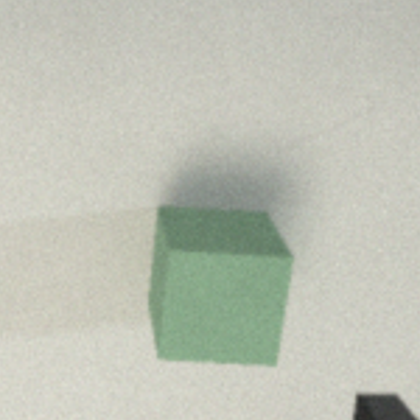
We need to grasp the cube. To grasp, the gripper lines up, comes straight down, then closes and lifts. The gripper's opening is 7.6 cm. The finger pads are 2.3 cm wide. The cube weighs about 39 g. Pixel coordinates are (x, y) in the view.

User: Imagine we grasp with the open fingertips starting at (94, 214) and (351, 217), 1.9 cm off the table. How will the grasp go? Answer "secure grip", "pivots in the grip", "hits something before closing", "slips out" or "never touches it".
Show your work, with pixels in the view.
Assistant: Way in: clear.
The fingers overlap it by 1.6 cm from their tips.
Width at the pads: 3.4 cm
Once gripped, the pads press on it head-on.
Weight: about 39 g
Center of mass: (214, 282), 1.6 cm horizontally from the middle of where it's gripped
The pads can hold that.
Answer: secure grip
